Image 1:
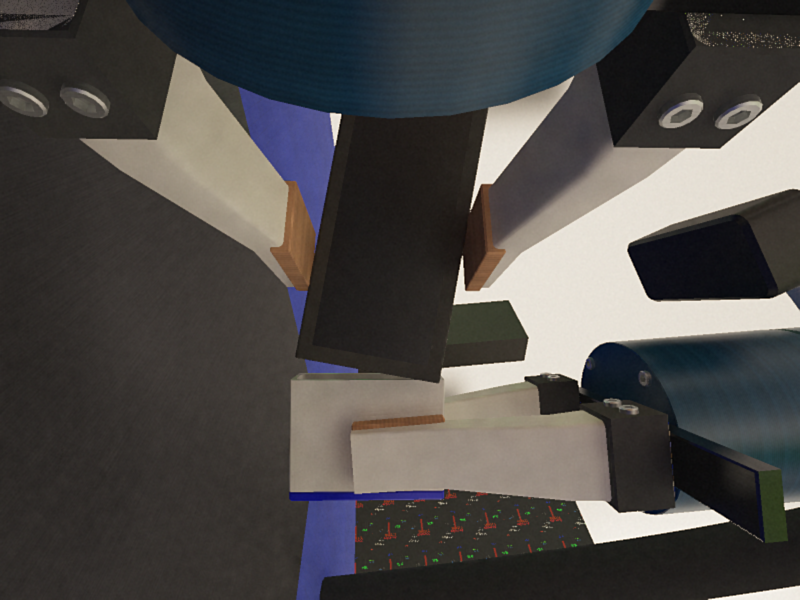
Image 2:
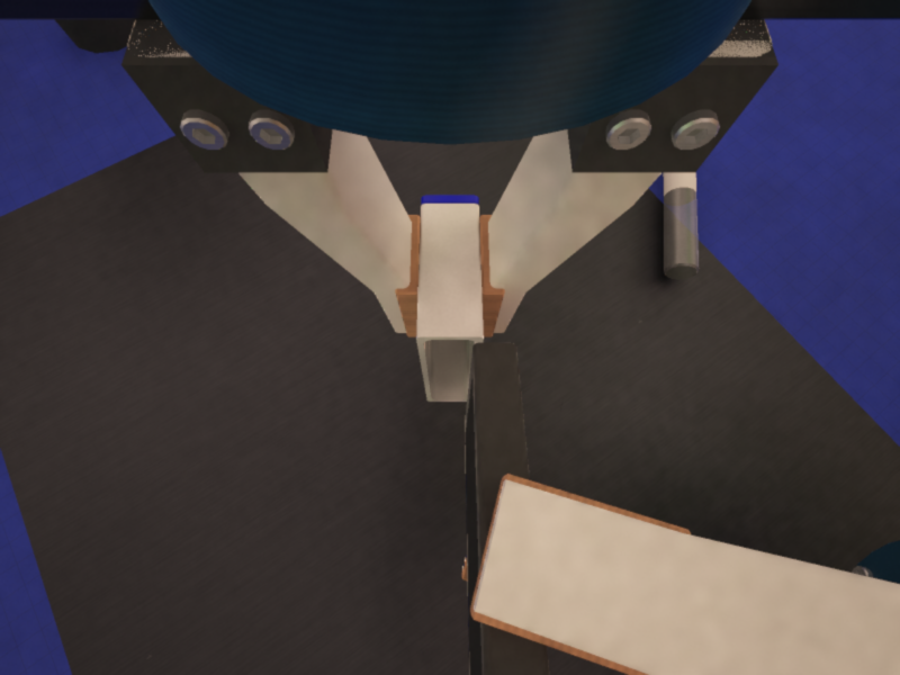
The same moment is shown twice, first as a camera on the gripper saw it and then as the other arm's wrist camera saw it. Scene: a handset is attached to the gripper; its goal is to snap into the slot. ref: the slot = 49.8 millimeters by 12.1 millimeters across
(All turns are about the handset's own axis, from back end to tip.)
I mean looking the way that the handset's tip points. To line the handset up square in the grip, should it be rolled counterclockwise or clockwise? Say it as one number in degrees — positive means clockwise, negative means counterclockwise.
-1

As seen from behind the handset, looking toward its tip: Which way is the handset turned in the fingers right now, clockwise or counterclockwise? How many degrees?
1° clockwise
